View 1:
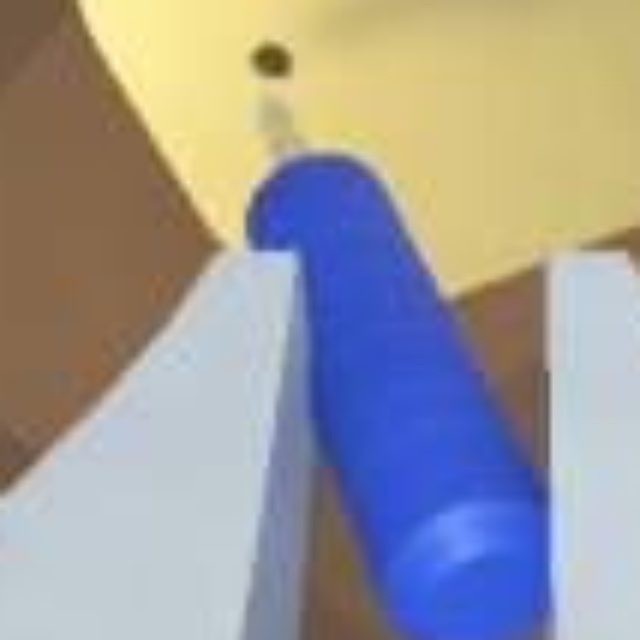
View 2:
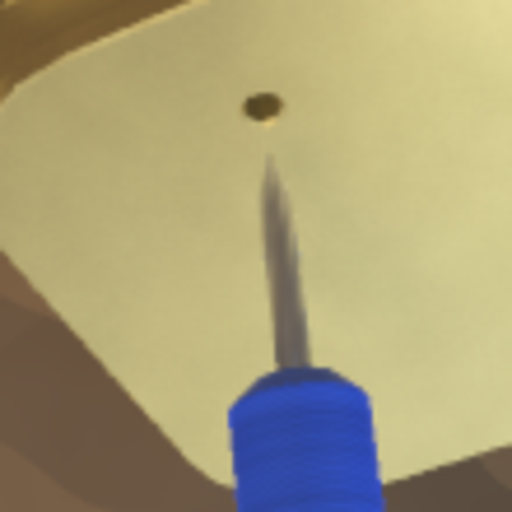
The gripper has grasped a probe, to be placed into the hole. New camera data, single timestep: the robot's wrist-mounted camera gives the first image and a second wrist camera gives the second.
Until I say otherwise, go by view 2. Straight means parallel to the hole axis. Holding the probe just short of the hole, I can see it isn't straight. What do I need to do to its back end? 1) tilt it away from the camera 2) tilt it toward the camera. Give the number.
2
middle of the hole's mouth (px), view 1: [271, 64]
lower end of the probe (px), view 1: [263, 93]
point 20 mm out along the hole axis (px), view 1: [241, 177]
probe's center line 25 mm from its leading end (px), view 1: [327, 240]
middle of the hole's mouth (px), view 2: [262, 110]
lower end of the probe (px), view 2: [269, 154]
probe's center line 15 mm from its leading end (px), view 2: [289, 324]
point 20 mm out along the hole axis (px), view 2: [293, 288]
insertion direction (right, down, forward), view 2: [-0.09, -0.84, 0.53]
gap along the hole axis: 5.4 mm
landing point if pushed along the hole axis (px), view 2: [261, 110]
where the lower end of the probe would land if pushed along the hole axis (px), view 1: [271, 65]
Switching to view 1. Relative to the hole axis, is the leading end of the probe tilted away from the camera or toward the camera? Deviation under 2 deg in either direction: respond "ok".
away
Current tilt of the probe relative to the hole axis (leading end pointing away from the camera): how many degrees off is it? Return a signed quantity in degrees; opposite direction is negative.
5
